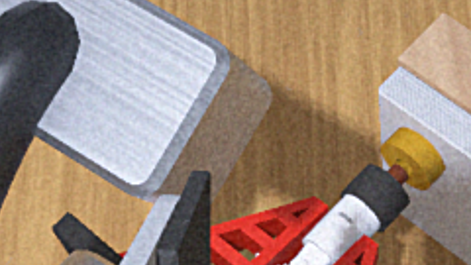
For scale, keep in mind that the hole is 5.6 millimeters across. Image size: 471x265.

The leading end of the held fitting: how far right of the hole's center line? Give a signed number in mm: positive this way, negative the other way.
0
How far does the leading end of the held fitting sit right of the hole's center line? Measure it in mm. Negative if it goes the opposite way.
0
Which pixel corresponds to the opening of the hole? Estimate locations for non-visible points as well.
(404, 167)
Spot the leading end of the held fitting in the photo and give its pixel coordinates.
(401, 170)
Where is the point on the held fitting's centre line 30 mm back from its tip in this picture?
(322, 253)
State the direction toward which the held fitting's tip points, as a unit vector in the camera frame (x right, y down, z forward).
[0.65, -0.69, 0.32]
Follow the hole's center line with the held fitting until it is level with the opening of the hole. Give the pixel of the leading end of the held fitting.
(404, 167)
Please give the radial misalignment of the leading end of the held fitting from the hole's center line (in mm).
0 mm
